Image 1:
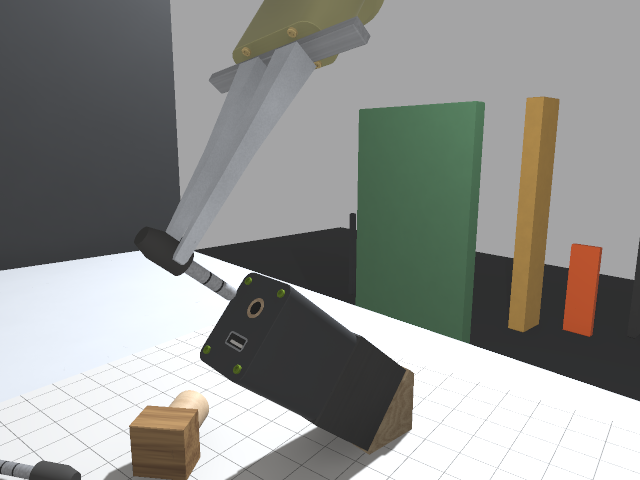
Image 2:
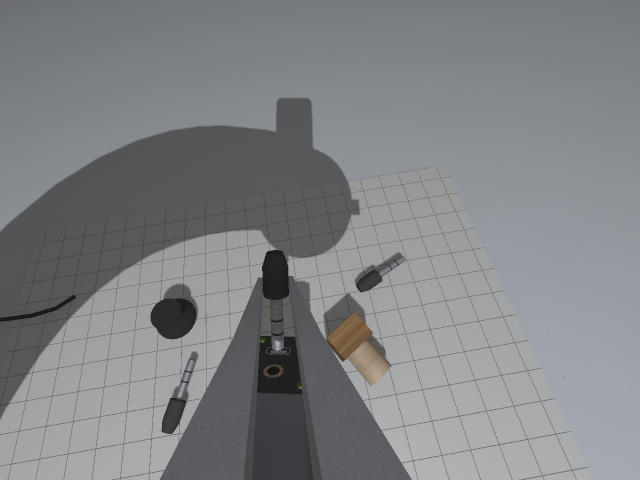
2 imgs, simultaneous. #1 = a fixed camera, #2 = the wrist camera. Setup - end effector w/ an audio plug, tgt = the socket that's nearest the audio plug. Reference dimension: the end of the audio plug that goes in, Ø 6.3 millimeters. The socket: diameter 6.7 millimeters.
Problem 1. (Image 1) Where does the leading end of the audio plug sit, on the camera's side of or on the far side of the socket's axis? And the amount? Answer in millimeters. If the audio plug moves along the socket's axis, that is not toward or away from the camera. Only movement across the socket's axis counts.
3 mm to the far side
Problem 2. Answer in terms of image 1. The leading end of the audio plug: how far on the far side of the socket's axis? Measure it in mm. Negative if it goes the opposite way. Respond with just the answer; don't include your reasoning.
3
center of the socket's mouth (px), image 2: (273, 370)
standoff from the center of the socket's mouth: 13 mm
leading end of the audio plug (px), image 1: (232, 295)
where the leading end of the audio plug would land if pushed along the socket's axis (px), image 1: (251, 307)
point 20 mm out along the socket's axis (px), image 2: (272, 336)
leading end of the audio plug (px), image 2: (278, 348)
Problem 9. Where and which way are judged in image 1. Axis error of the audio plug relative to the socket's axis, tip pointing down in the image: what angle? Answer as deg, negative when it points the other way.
0
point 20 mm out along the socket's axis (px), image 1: (225, 288)
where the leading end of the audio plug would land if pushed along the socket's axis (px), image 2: (278, 370)
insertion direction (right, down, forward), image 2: [0.01, 0.98, 0.22]
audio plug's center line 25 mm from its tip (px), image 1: (192, 268)
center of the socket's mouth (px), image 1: (255, 308)
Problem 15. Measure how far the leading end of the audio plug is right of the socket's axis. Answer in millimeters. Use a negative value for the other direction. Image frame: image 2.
3
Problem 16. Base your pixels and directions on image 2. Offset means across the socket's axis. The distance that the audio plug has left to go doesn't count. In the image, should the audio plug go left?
Yes
